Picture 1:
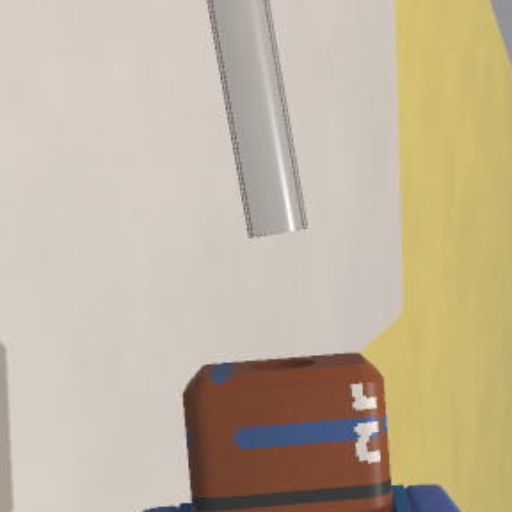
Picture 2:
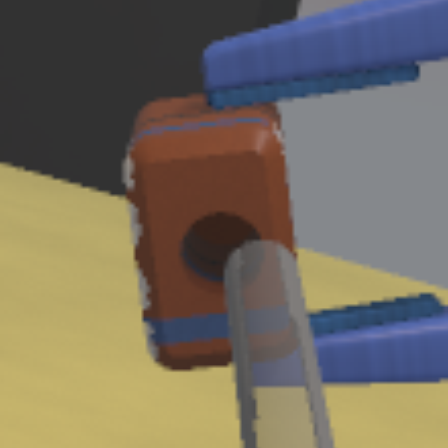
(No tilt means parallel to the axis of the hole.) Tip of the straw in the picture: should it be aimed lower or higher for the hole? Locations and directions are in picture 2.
lower
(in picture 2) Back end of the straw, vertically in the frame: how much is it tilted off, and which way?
5°, down
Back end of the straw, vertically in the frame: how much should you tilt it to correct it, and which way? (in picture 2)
5°, up
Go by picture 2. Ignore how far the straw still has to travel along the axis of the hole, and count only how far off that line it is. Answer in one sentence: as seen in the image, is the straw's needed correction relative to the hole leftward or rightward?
Its needed correction is leftward.
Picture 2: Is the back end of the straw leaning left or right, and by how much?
Right, 2°
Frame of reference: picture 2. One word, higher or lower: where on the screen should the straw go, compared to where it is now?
lower
